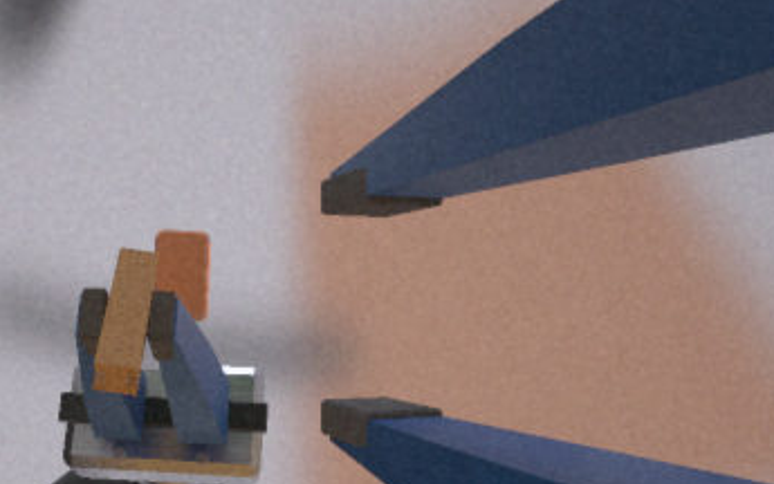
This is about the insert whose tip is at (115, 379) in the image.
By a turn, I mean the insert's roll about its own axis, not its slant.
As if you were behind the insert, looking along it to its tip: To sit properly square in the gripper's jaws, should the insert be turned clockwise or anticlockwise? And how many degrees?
8 degrees clockwise
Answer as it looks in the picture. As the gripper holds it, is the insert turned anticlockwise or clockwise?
Clockwise
